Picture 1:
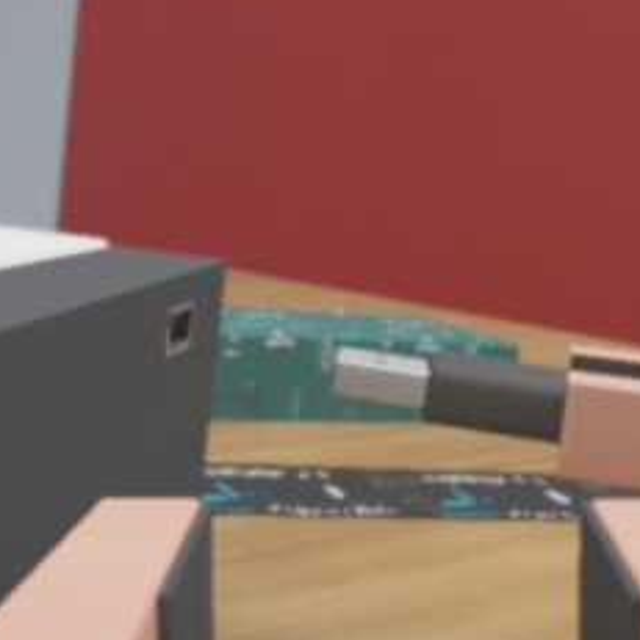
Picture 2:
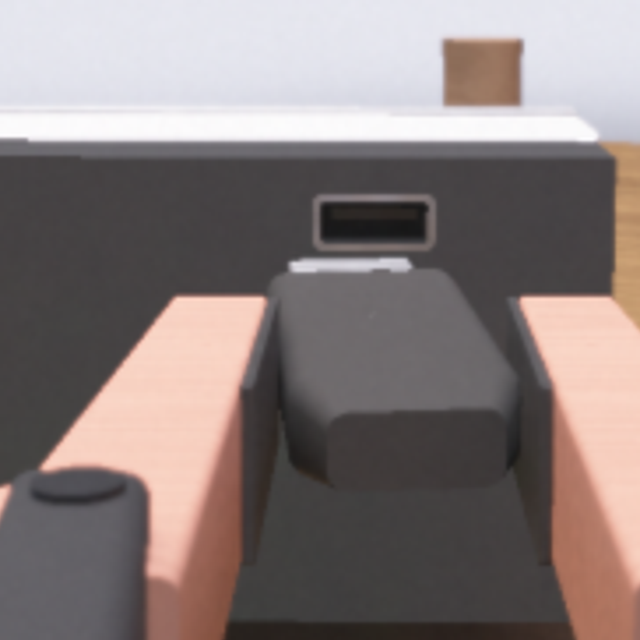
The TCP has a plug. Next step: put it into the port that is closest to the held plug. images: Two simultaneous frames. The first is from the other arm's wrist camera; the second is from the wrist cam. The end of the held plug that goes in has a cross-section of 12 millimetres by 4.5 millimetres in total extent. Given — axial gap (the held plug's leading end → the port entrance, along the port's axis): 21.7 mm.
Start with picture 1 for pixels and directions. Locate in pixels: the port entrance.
[179, 328]
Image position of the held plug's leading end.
[335, 370]
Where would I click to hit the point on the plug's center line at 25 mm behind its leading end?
[524, 400]
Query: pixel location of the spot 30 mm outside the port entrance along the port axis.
[402, 357]
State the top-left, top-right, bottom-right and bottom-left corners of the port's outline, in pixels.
[170, 315], [191, 306], [188, 341], [167, 351]
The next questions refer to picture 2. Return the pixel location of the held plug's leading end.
[349, 281]
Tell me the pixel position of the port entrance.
[374, 222]
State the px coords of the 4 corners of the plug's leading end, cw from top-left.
[289, 260], [408, 257], [407, 301], [289, 304]
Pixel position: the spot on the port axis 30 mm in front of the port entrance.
[373, 272]
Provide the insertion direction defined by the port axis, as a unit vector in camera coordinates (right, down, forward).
[0.01, -0.12, 0.99]
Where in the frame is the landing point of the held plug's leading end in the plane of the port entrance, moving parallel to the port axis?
[352, 243]
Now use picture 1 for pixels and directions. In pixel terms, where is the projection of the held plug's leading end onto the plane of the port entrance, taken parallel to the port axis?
[173, 348]
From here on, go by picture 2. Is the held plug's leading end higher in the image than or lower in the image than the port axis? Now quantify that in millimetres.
Lower, 2.4 mm
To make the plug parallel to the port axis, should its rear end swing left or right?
Left
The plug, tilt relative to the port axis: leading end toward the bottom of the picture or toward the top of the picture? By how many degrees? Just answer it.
Up, 2 degrees
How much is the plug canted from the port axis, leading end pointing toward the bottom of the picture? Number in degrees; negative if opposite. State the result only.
-2
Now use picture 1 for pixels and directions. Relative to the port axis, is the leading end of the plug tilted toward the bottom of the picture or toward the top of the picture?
Up
